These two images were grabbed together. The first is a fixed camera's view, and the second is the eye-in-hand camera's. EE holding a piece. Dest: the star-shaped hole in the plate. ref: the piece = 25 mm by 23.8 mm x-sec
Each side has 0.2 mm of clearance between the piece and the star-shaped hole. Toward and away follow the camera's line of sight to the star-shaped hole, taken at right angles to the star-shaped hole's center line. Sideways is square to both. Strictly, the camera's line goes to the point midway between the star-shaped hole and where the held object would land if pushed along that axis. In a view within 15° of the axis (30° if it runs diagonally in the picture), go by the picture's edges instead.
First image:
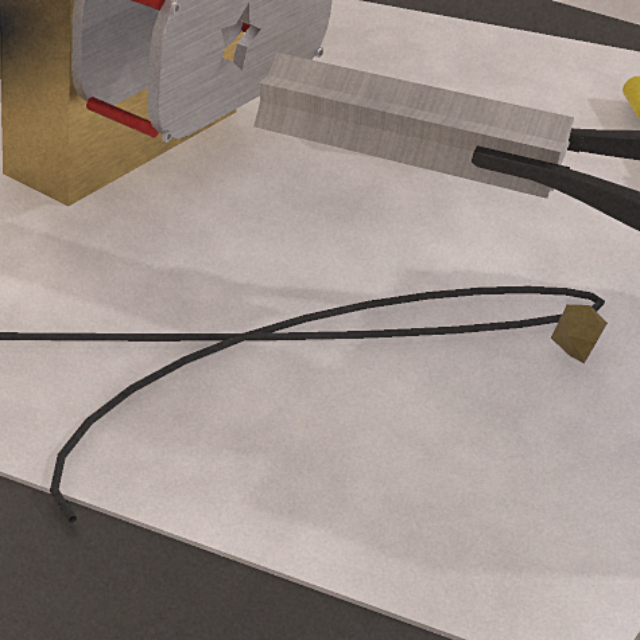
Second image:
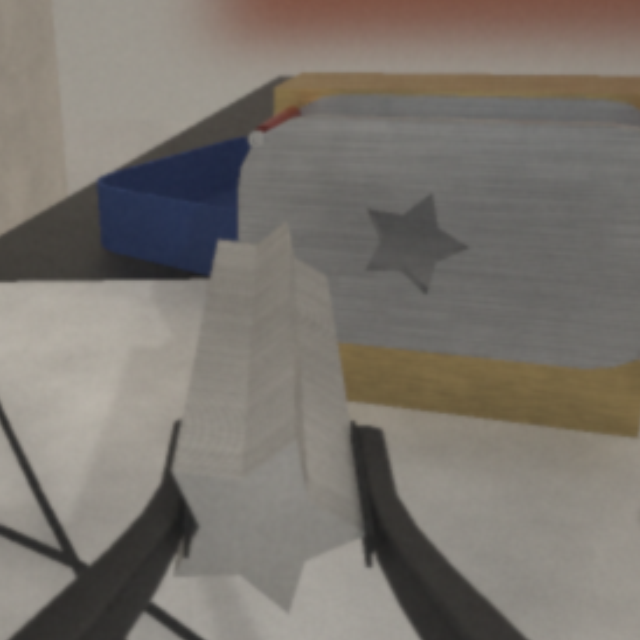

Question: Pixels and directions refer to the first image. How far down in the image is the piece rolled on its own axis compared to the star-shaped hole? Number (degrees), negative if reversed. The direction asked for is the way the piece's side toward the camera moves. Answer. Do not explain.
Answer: -2
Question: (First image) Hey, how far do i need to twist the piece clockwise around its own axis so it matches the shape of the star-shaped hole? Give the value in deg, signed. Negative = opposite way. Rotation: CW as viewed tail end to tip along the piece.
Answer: -2
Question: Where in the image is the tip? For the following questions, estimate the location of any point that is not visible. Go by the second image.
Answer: (266, 274)
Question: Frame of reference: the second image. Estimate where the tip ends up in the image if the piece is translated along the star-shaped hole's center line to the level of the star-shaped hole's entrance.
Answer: (300, 232)
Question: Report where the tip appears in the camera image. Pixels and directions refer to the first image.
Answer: (268, 92)
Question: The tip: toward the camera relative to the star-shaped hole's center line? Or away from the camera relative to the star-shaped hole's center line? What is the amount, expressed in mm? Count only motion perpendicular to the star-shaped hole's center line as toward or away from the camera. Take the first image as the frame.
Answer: 24 mm toward
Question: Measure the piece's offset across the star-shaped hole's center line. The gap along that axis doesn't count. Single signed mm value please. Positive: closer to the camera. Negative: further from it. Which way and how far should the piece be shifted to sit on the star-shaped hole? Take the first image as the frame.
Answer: -24
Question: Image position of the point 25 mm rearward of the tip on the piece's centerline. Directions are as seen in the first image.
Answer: (341, 109)
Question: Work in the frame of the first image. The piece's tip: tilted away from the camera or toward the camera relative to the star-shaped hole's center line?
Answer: toward
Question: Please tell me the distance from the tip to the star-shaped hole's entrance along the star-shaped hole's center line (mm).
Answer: 32
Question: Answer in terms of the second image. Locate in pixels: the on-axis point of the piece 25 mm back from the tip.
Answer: (265, 318)
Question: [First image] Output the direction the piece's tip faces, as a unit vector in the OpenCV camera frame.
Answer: [-0.87, -0.29, 0.39]
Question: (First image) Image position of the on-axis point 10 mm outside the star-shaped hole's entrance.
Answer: (261, 49)
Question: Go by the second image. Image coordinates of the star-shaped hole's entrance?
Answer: (411, 243)
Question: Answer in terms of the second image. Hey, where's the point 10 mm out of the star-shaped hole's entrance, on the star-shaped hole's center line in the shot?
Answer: (406, 256)
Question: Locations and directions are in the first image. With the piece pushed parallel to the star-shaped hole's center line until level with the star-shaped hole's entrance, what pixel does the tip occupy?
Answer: (190, 62)
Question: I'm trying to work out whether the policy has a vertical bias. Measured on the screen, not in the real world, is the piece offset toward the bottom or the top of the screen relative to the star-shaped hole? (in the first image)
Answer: Bottom
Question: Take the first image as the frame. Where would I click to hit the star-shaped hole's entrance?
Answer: (238, 40)
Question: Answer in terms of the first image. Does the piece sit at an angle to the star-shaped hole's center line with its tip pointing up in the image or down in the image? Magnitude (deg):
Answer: 7 degrees down
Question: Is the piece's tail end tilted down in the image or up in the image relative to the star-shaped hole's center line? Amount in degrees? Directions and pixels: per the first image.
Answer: 7 degrees up
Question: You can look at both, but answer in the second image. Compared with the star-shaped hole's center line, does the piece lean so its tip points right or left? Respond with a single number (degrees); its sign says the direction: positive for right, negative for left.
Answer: -13
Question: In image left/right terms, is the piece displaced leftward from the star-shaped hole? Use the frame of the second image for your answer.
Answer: Yes
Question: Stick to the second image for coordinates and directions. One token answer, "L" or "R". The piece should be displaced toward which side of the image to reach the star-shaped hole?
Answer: R
